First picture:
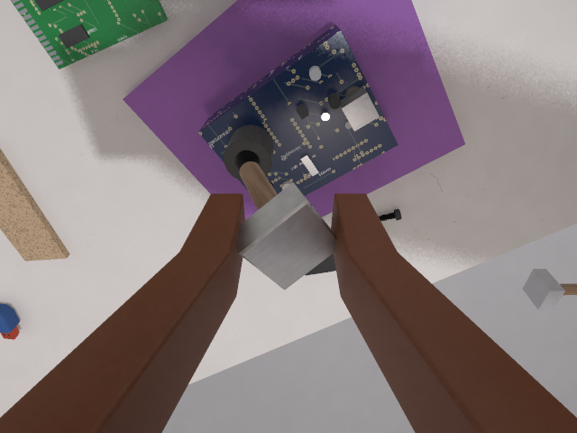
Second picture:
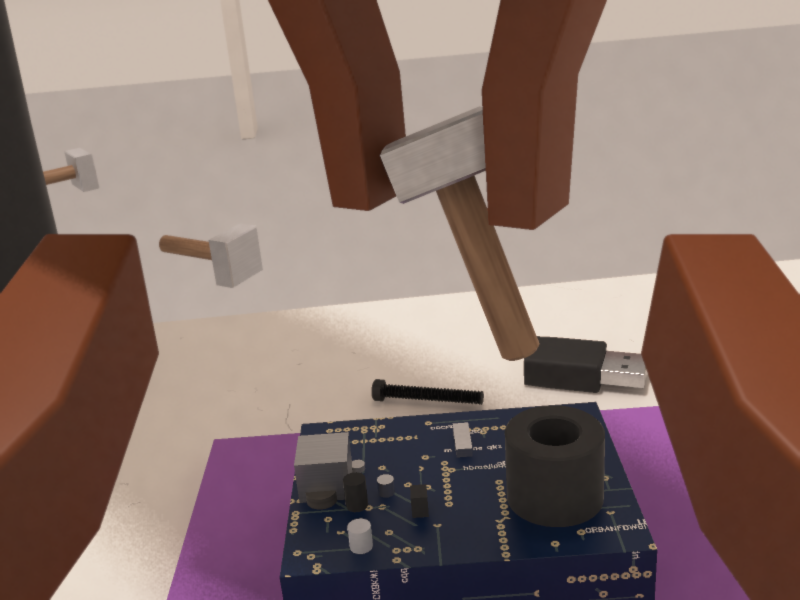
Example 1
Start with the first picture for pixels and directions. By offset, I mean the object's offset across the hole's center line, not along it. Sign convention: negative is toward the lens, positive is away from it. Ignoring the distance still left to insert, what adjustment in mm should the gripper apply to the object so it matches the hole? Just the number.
6.5
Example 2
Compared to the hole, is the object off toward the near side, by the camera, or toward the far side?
Toward the near side, 6.5 mm.
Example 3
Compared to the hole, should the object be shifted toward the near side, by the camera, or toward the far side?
Toward the far side, 6.5 mm.
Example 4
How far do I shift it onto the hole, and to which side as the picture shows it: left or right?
1.4 mm to the left
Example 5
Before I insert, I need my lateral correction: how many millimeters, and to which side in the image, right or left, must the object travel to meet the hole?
1.4 mm, left
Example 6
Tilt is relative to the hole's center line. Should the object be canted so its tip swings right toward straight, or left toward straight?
Right
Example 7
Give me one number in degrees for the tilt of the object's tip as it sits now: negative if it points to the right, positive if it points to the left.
+20°
